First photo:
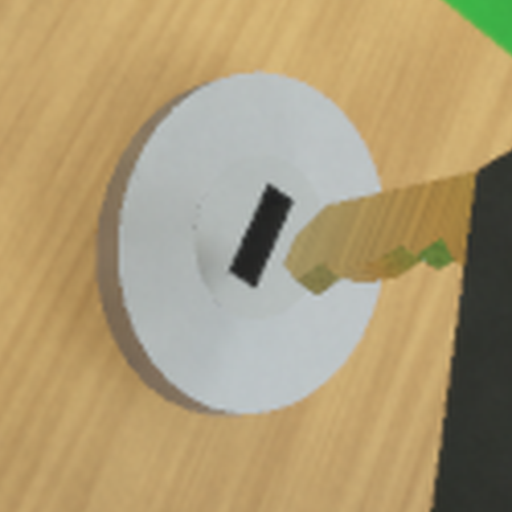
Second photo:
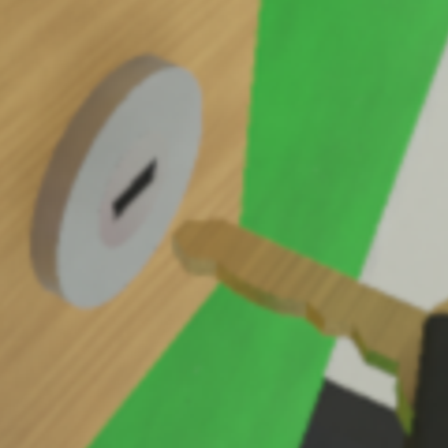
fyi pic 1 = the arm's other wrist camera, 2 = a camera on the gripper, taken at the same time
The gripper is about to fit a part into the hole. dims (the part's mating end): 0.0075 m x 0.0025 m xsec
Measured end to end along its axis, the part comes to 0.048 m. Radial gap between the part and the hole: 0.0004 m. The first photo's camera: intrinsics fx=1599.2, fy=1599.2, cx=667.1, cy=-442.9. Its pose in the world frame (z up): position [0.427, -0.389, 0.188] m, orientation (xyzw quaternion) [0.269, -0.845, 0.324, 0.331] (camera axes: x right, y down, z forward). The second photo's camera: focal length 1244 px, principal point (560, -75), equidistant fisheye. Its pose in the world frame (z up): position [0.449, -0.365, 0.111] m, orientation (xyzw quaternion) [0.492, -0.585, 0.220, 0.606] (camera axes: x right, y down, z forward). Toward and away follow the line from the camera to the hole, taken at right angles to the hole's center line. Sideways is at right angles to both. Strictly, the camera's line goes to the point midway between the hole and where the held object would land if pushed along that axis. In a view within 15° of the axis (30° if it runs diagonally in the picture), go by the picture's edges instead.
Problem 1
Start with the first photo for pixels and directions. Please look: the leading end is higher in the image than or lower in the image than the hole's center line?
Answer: lower

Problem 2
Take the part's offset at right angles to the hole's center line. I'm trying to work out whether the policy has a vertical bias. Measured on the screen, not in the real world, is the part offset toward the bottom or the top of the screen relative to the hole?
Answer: Bottom

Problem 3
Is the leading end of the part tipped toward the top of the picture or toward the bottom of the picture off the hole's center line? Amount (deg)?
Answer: 0 degrees

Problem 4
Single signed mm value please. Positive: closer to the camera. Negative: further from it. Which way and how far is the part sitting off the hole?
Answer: 1.6

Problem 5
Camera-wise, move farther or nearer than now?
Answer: Farther
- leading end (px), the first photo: (299, 258)
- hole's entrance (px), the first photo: (261, 235)
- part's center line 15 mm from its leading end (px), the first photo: (413, 236)
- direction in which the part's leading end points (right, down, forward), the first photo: [-0.73, 0.37, 0.57]
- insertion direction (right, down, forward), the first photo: [-0.73, 0.37, 0.57]
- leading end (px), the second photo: (177, 236)
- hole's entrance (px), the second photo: (134, 189)
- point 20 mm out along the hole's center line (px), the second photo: (300, 268)
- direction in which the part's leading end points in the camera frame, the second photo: [-0.93, -0.34, 0.17]
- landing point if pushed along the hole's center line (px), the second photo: (118, 206)
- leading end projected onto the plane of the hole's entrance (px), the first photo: (248, 268)

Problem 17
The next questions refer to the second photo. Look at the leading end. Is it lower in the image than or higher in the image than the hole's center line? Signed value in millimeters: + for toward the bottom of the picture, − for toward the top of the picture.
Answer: 2.4

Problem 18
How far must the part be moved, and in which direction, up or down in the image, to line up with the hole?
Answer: 2.4 mm up
